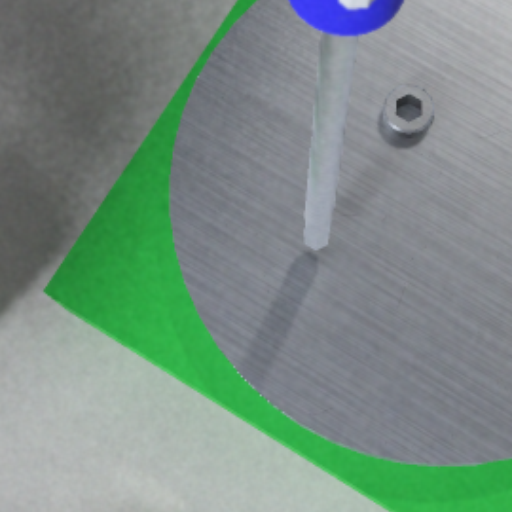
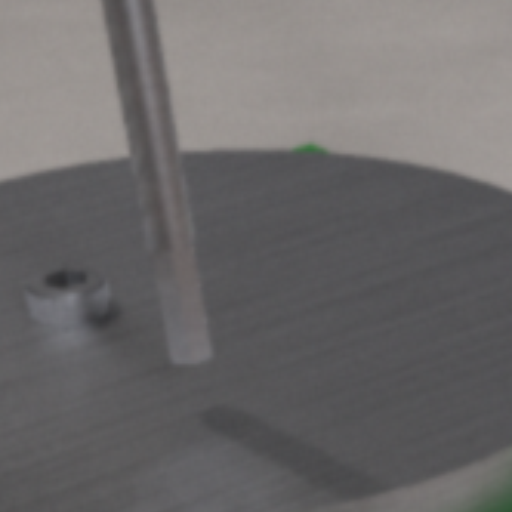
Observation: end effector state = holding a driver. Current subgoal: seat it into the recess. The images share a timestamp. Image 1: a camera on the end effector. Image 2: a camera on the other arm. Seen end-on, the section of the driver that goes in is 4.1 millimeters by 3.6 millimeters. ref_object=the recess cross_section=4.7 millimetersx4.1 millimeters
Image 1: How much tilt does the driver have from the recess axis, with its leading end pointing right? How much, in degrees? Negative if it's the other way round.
-4

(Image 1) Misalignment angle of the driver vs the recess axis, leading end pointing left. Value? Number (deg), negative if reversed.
+4

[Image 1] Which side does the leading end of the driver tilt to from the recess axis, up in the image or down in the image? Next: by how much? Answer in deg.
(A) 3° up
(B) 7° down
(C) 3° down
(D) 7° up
B

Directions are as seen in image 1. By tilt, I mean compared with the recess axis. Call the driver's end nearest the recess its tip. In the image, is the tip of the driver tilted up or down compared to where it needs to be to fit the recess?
down

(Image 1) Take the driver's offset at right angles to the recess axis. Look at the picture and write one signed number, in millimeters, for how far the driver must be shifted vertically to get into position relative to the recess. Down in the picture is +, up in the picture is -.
-21.1 mm

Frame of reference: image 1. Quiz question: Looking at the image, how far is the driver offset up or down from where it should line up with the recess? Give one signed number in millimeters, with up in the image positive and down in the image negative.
-21.1 mm

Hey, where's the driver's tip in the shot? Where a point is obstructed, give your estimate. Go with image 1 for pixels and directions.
[316, 238]

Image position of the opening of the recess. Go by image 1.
[409, 107]

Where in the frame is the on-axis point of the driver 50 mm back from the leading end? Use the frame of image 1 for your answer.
[331, 102]

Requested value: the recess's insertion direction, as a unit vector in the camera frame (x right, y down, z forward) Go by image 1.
[0.02, 0.26, 0.96]

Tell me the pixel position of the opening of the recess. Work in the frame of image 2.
[65, 278]

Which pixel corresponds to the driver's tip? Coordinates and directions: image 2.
[191, 357]

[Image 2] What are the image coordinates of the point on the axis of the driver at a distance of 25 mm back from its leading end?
[138, 58]

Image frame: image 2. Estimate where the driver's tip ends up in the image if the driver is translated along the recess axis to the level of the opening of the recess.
[193, 372]

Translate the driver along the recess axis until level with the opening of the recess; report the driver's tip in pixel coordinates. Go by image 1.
[316, 240]

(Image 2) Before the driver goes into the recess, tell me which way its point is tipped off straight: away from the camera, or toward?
Toward
